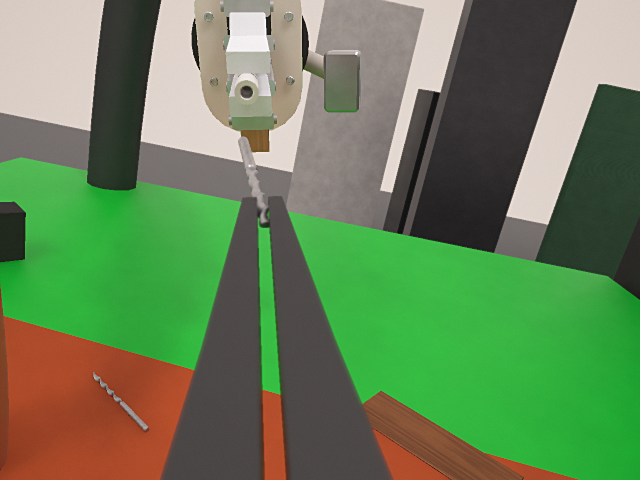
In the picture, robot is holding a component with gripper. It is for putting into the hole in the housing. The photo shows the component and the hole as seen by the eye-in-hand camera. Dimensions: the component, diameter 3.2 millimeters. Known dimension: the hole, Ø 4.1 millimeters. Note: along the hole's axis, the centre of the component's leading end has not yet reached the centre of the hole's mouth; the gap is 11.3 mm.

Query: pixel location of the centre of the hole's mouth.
(246, 92)

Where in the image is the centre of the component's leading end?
(243, 141)

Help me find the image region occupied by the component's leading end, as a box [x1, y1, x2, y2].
[237, 136, 248, 146]

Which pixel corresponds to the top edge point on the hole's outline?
(246, 86)

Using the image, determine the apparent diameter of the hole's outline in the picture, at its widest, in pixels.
13 px

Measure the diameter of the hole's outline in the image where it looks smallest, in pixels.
12 px

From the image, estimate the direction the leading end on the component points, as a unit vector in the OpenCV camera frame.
[-0.21, -0.46, 0.86]

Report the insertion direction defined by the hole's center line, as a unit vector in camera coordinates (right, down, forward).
[-0.11, -0.44, 0.89]

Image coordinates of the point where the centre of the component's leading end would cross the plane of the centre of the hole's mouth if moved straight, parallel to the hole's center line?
(243, 132)

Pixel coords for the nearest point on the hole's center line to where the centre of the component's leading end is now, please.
(246, 99)

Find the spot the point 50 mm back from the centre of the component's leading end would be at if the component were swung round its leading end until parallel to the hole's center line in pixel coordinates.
(239, 200)

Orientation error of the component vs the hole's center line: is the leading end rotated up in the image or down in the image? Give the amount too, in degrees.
up, 2°

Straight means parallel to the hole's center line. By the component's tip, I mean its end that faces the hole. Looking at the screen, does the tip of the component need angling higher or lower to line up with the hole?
Lower

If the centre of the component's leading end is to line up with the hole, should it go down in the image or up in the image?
up

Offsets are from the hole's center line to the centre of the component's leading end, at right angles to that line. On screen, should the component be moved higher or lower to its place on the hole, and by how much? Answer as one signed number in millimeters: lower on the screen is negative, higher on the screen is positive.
+13.0 mm

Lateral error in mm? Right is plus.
-1.8 mm

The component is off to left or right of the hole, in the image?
Left
